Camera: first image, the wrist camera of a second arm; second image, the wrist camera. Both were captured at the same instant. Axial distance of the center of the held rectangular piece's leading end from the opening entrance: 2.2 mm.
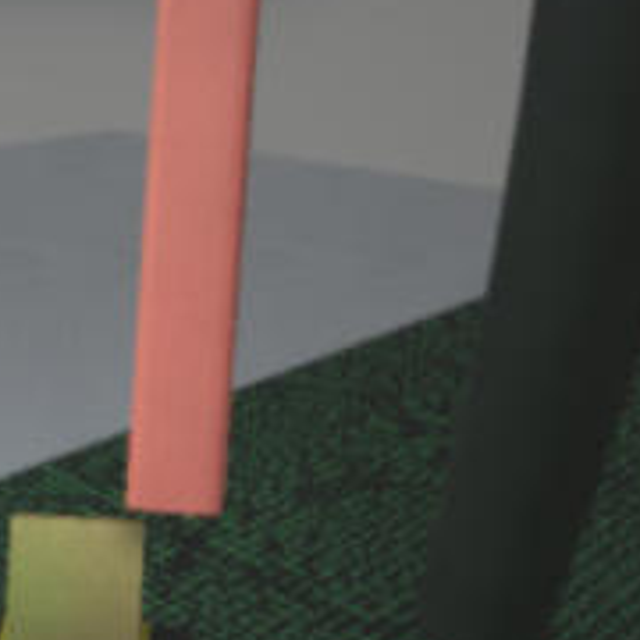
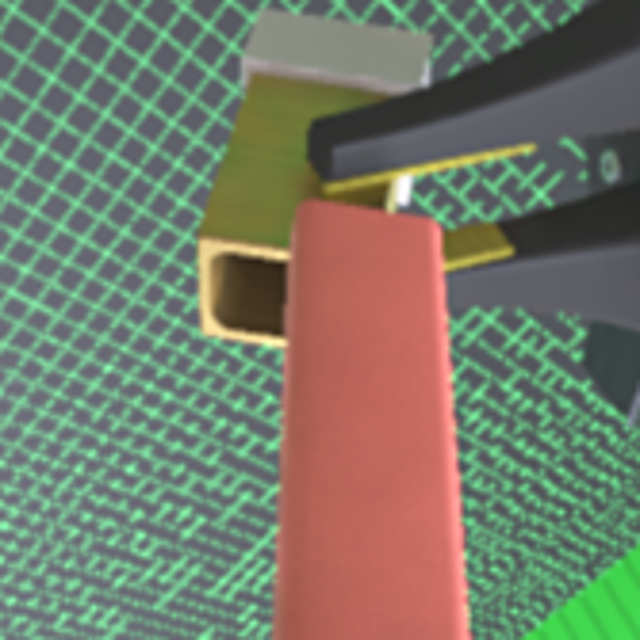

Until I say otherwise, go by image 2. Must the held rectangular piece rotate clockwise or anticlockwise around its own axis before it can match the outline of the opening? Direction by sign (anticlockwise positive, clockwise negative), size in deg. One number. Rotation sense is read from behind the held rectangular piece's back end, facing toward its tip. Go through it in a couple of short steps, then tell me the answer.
Across its tip, its midline runs from (291, 236) to (433, 257)
Matched to the opening, that would run from (291, 242) to (434, 251)
So it's rolled about 6° clockwise
Final answer: 6
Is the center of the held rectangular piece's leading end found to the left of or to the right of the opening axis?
right
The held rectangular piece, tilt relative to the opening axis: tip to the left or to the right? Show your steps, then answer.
Tip at (363, 247)
50 mm back along its center line: (367, 567)
If it were straight, that would be at (292, 566)
The difference has a component of 71.6 px to the right
At about 10.32 px/mm, that's 71.6 / 10.32 = 6.9 mm
Its back end leans asin(6.9 / 50) = 8° that way, so its tip points to the left
Final answer: left
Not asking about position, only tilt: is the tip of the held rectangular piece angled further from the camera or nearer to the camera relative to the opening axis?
further
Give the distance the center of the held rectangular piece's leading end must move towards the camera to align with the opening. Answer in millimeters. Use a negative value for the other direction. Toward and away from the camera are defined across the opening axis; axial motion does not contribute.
-12.8
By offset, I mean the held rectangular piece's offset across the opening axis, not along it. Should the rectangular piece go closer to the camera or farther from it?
Farther
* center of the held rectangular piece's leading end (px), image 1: (177, 502)
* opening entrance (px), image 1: (83, 517)
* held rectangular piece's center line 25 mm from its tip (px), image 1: (192, 286)
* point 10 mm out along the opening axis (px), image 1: (86, 439)
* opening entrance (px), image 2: (283, 301)
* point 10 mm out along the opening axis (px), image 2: (270, 353)
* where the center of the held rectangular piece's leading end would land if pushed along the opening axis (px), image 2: (365, 235)
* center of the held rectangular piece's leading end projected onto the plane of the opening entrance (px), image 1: (176, 521)
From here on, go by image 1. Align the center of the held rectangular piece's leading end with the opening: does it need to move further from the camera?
yes
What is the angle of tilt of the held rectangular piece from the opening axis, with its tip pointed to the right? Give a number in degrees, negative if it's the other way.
-1
